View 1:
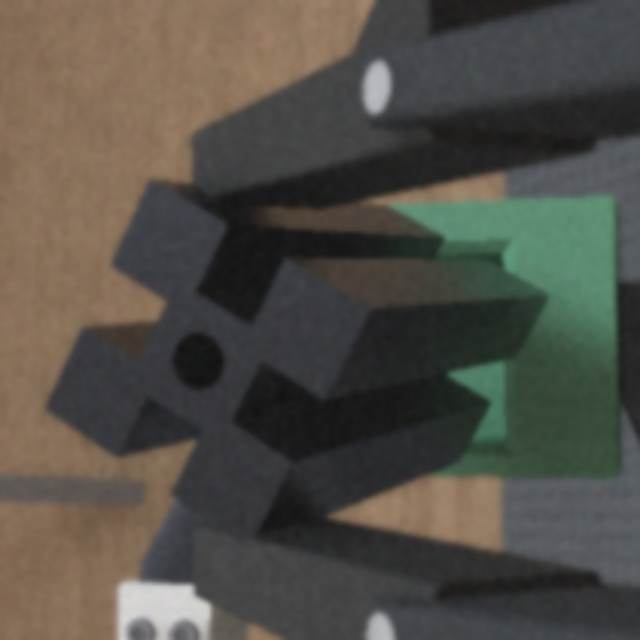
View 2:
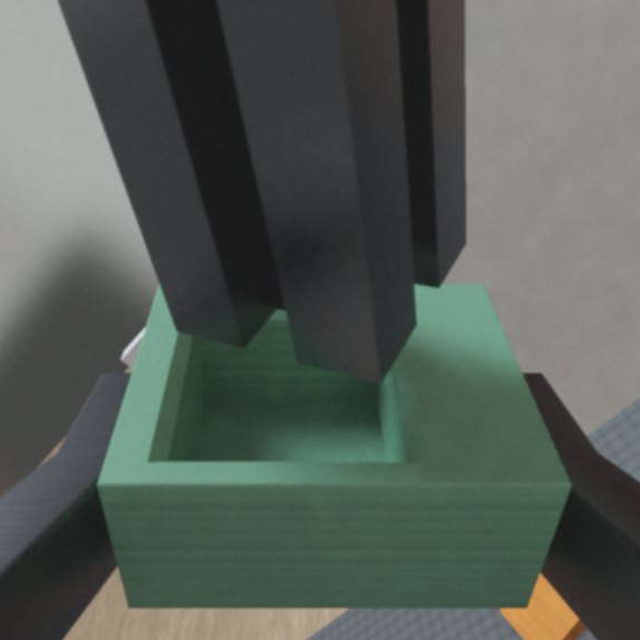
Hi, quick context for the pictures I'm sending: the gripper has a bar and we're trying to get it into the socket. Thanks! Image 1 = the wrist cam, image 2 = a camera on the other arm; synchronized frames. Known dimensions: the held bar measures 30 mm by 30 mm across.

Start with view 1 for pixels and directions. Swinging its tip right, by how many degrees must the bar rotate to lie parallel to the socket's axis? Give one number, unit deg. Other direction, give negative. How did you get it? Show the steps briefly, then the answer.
Tip at [423, 332]
50 mm back along its center line: [296, 348]
If it were straight, that would be at [359, 325]
The difference has a component of 64.0 px left
At about 7.73 px/mm, that's 64.0 / 7.73 = 8.3 mm
Its back end leans asin(8.3 / 50) = 10° that way, so its tip points right
Final answer: -10
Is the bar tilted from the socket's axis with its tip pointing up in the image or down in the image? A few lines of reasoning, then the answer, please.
Tip at [423, 332]
50 mm back along its center line: [296, 348]
If it were straight, that would be at [359, 325]
The difference has a component of 23.0 px down in the image
At about 7.92 px/mm, that's 23.0 / 7.92 = 2.9 mm
Its back end leans asin(2.9 / 50) = 3° that way, so its tip points up in the image
Final answer: up
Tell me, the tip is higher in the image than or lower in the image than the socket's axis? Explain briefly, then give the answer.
Tip at [423, 332], socket at [407, 348]
Gap along the axis ≈ 13.2 mm
Pushed straight in, it lands at [436, 334]
Its miss has a component of 14.4 px up in the image
Scale that way ≈ 5.96 px/mm
Offset = 14.4 / 5.96 = 2.4 mm
Final answer: higher
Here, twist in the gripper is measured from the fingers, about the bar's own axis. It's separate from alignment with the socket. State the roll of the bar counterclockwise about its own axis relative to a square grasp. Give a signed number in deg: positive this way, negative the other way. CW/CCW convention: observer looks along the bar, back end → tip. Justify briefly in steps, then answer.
Across its tip, its midline runs from [380, 413] to [467, 248]
Square in the fingers, that would run from [425, 427] to [420, 237]
So it's rolled about 30° clockwise
Final answer: -30
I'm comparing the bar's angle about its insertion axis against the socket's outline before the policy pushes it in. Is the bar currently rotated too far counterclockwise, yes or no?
No.
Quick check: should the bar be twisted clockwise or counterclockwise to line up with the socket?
counterclockwise
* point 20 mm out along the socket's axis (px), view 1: [385, 347]
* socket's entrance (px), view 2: [290, 371]
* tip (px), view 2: [324, 286]
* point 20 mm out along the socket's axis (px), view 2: [290, 251]
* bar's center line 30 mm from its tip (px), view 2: [287, 67]
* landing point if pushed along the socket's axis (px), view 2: [322, 361]
